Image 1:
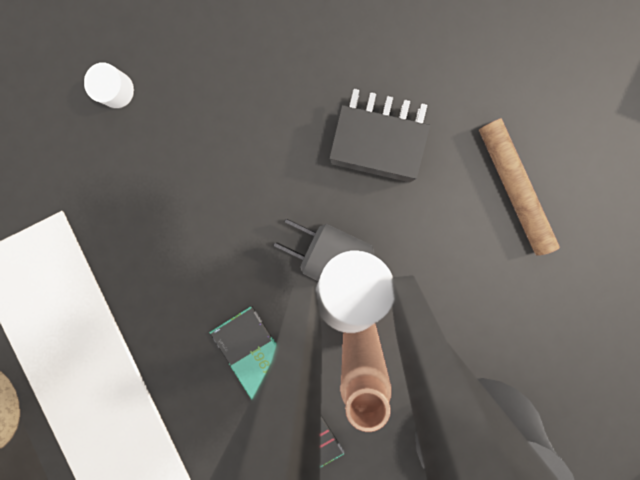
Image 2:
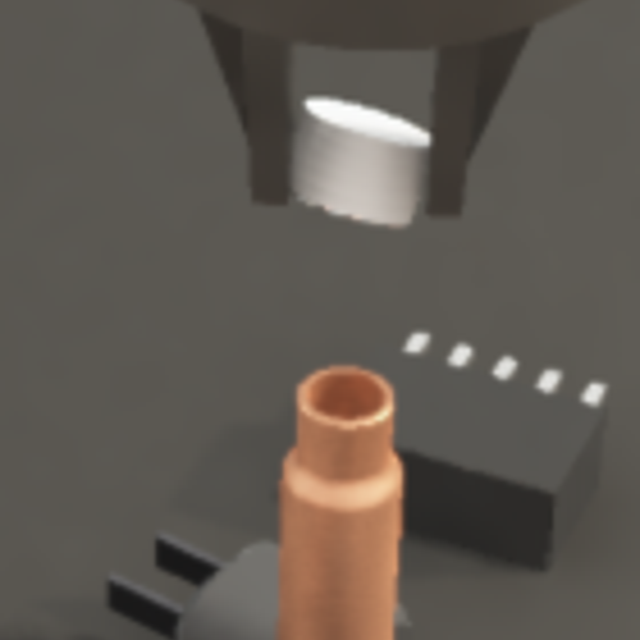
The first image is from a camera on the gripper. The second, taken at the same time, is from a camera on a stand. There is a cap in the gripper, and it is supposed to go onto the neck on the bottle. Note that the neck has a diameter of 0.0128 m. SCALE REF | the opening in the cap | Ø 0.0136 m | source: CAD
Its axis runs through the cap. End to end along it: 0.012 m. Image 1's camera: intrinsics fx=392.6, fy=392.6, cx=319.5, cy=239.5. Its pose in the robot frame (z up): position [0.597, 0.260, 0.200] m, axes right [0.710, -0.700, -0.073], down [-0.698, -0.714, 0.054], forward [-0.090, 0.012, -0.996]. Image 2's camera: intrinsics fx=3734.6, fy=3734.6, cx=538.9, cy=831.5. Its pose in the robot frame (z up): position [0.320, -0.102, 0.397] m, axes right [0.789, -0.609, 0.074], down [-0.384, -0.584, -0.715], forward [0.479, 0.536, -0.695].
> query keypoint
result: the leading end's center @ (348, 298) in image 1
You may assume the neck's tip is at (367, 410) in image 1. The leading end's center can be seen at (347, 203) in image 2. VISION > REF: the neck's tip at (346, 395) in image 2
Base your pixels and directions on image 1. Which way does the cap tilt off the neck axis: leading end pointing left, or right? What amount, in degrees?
12 deg left
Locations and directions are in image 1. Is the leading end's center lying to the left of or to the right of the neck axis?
left
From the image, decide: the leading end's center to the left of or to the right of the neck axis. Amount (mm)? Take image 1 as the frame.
3.0 mm left
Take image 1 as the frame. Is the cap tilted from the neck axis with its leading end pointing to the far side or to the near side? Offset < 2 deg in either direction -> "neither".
far side
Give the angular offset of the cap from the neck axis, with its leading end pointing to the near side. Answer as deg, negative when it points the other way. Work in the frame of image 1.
-24
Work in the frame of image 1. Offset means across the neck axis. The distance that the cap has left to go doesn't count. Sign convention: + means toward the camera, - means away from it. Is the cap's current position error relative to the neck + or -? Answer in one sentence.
The error is +.
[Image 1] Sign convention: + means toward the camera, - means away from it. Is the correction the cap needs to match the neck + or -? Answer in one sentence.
The correction is -.
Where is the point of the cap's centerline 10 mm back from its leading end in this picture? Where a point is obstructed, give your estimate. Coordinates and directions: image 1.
(356, 288)
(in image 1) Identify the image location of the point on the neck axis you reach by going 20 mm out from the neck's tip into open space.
(371, 451)
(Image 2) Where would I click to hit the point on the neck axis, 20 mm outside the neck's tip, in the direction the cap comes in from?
(352, 273)
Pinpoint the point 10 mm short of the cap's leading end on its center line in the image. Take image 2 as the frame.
(367, 134)
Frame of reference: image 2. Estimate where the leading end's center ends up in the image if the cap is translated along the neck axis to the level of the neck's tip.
(345, 243)
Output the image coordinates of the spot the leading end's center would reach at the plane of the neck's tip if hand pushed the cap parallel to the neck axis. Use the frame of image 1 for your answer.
(348, 293)
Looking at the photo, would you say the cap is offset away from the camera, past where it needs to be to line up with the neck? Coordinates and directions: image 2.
Yes
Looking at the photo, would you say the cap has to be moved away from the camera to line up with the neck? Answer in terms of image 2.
No
